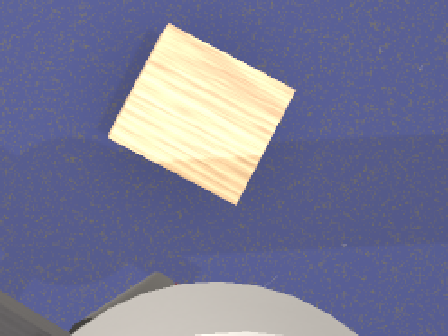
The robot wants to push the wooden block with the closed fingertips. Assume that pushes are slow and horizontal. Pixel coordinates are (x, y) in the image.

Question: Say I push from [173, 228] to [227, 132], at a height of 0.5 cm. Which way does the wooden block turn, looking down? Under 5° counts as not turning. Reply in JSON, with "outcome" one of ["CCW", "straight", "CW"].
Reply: {"outcome": "CCW"}
